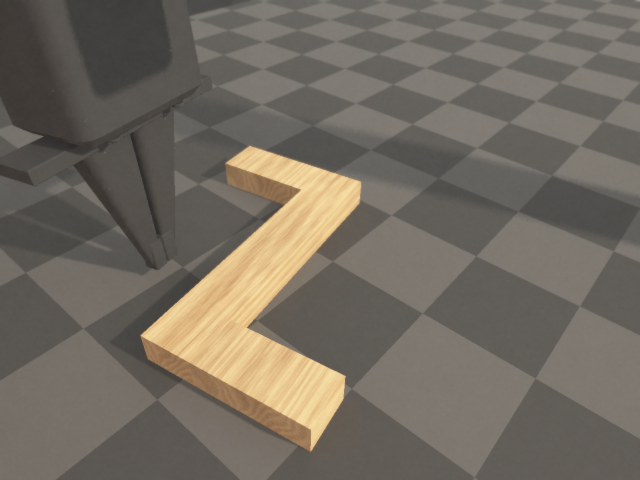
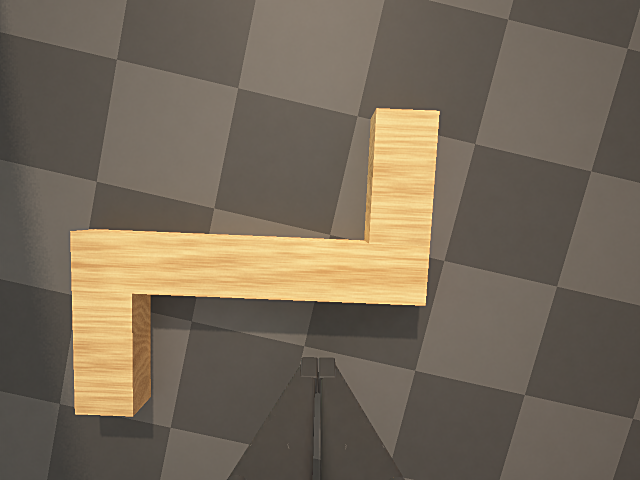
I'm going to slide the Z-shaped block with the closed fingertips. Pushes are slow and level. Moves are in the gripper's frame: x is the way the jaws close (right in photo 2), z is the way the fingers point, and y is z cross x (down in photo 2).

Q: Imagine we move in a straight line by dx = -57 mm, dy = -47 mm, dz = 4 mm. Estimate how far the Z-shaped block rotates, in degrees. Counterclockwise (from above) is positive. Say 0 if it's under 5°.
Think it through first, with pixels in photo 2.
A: The push goes from (318, 364) to (187, 257).
In photo 2, it goes mostly left.
The center of mass is at (253, 265).
The push's line passes below the center of mass.
Pushing left, below the center of mass, turns it clockwise.
Answer: -11
